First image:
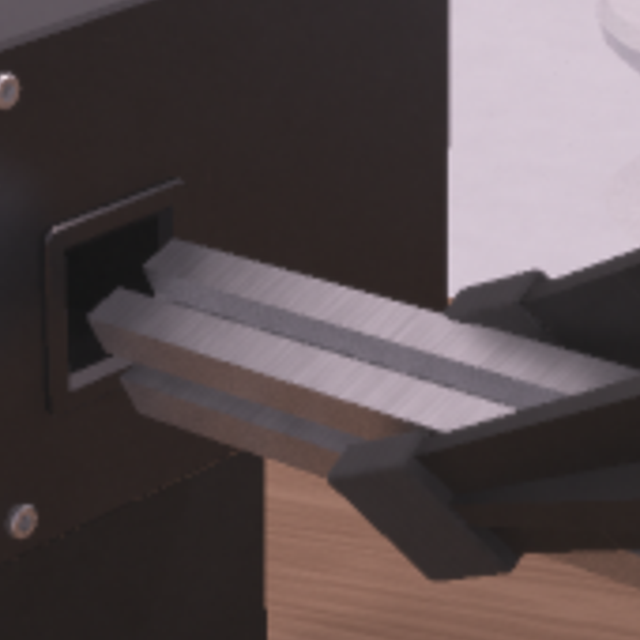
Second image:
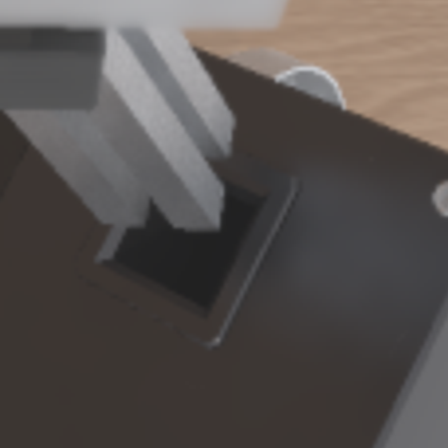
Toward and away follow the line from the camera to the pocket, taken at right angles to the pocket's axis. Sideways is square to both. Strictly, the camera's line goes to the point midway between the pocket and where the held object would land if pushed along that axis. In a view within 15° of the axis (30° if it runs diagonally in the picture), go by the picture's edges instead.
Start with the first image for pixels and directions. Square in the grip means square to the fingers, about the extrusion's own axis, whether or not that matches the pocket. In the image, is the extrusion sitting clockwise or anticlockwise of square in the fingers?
clockwise

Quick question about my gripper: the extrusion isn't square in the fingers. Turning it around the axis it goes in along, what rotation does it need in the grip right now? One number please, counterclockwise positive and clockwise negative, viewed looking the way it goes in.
8°

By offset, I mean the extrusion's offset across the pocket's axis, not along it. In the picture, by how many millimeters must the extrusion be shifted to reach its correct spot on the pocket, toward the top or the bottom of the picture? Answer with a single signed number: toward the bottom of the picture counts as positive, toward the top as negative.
-1.8 mm

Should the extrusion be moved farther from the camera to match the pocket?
Yes

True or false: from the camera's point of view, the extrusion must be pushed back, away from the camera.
True

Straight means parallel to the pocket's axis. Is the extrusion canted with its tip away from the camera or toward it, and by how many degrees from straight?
Tip away from the camera, 11°

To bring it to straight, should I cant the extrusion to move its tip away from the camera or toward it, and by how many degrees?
Tip toward the camera, 11°

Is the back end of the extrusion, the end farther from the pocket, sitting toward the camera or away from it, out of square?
Toward the camera

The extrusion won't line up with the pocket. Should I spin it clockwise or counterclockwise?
Spin it 23° clockwise.

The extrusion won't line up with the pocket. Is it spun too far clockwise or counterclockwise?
It's spun 23° too far counterclockwise.
